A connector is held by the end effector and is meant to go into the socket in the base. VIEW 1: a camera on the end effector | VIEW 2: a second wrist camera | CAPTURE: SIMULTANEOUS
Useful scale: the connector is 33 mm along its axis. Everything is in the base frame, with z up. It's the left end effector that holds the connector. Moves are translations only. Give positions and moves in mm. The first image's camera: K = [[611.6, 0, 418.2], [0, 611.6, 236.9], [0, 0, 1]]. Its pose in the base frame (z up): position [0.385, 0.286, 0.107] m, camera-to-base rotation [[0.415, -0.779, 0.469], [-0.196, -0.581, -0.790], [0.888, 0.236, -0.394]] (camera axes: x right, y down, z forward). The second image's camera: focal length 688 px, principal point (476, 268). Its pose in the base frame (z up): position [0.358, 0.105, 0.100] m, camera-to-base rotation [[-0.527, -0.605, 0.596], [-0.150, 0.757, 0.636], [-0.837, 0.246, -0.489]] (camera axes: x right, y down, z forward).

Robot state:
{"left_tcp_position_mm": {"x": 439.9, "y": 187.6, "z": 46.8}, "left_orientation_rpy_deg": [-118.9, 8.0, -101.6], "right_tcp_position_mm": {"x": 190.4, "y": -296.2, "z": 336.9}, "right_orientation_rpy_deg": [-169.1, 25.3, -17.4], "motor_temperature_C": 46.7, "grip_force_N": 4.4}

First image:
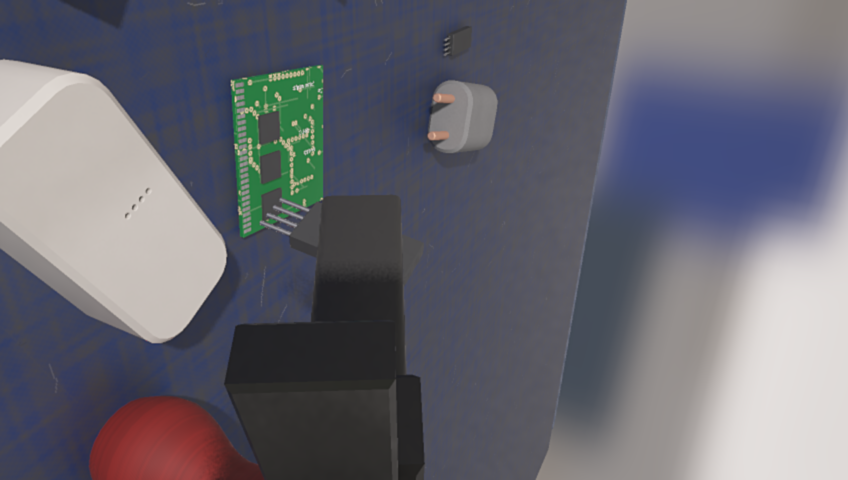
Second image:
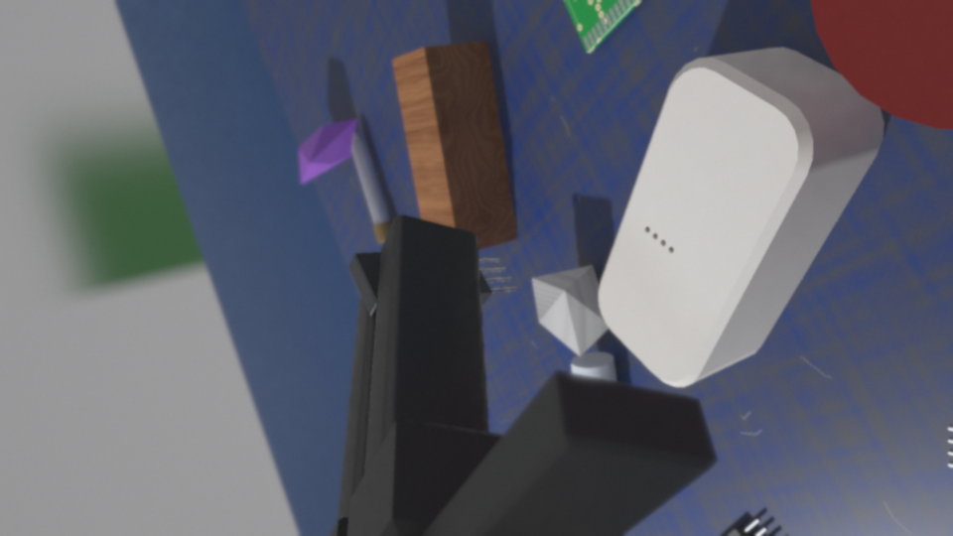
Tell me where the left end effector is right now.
{"x": 439.9, "y": 187.6, "z": 46.8}
